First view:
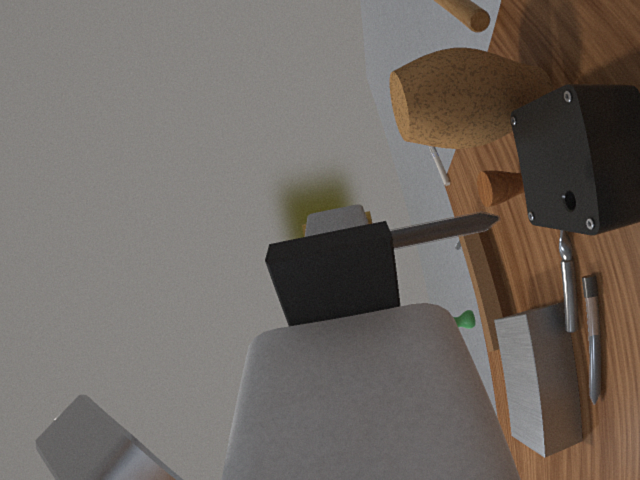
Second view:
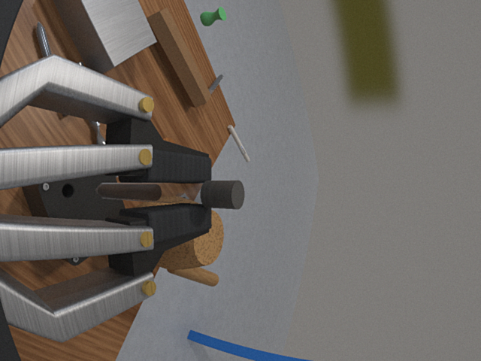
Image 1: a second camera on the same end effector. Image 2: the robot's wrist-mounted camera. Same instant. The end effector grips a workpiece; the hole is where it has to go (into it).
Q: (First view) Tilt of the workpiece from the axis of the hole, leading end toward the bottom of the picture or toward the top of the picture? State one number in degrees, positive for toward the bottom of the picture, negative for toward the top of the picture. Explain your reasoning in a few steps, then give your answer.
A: Leading end at (499, 217)
30 mm back along its center line: (435, 230)
If it were straight, that would be at (435, 230)
The difference has a component of 0.0 px toward the top of the picture
At about 2.41 px/mm, that's 0.0 / 2.41 = 0.0 mm
Its tail end leans asin(0.0 / 30) = 0° that way
Answer: 0
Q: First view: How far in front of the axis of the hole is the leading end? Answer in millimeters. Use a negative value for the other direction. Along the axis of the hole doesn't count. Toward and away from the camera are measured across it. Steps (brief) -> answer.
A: The first view: leading end at (499, 217), hole at (569, 200)
The second view: leading end at (96, 190), hole at (68, 191)
Let g be the gap along the axis, d the offset away from the first view's camera, and s the offset downward in the first view
s ≈ 1.2 mm
In the first view it looks 32.3 mm out along the axis: 0.8 g + 0.6 d = 32.3
In the second view it looks -1.3 mm across the axis (down is positive): -0.55 d - 0.84 s = -1.3
Solving: g = 40.0 mm, d = 0.5 mm
Answer: -0.5
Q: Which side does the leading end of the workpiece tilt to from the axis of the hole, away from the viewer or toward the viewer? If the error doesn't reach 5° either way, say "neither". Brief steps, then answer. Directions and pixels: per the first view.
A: Leading end at (499, 217)
30 mm back along its center line: (435, 230)
If it were straight, that would be at (435, 230)
The difference has a component of 0.0 px toward the viewer
At about 0.57 px/mm, that's 0.0 / 0.57 = 0.0 mm
Its tail end leans asin(0.0 / 30) = 0° that way
Answer: neither
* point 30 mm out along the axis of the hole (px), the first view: (518, 211)
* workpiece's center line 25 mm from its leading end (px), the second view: (121, 191)
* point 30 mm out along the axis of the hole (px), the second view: (88, 192)
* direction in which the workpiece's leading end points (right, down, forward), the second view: [-0.90, 0.00, 0.44]
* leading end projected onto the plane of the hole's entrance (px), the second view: (68, 189)
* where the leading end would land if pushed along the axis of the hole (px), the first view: (568, 203)
